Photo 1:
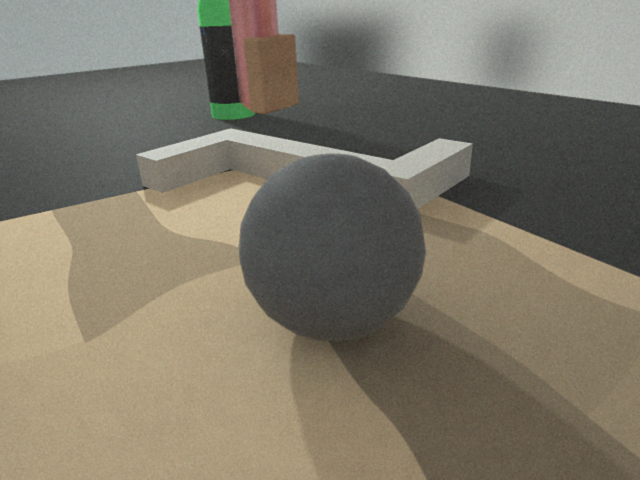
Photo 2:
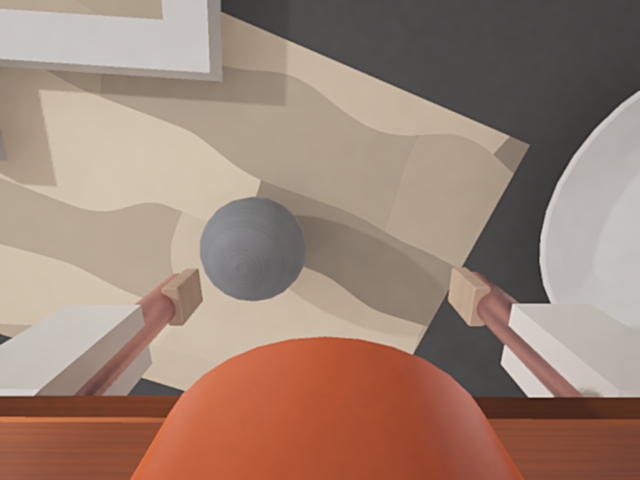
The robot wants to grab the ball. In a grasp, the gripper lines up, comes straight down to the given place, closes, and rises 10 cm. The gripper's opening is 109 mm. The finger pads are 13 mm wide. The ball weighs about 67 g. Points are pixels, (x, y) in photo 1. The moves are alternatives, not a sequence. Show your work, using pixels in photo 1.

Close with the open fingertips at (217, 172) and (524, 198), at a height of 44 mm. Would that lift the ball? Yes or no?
Way in: clear.
The fingers overlap it by 12 mm from their tips.
They meet a corner or a slope.
That's too steep for friction to hold.
Answer: No

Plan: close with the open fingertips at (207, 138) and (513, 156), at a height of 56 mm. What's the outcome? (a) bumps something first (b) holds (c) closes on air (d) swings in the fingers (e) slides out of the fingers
Way in: clear.
Between the pads: nothing. They close 3 mm short of it.
Answer: c

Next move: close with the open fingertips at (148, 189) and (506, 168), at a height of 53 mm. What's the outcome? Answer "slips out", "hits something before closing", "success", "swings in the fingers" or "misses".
Way in: clear.
The fingers overlap it by 7 mm from their tips.
They meet a corner or a slope.
That's too steep for friction to hold.
Answer: slips out

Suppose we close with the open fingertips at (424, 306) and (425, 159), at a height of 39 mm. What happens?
Way in: clear.
The fingers overlap it by 10 mm from their tips.
They only catch its edge, so the first finger pushes it aside.
Answer: A finger catches its edge, and pushes it aside.

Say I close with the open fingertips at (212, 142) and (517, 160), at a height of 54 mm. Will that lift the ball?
Way in: clear.
Between the pads: nothing. They close 2 mm short of it.
Answer: No.
